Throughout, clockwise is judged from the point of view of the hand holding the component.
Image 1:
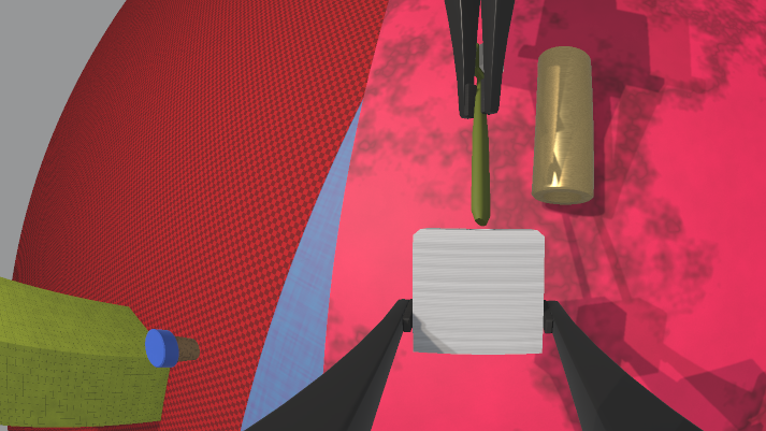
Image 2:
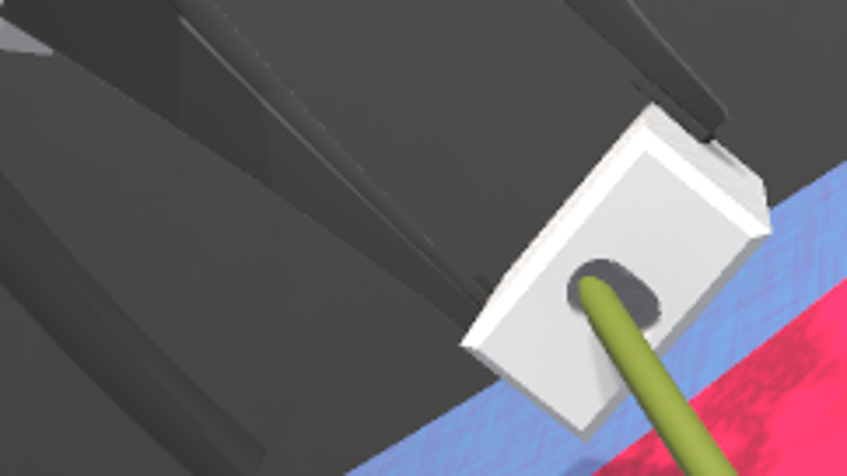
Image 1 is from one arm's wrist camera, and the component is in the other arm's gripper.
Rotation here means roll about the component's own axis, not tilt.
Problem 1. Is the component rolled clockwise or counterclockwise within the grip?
Counterclockwise
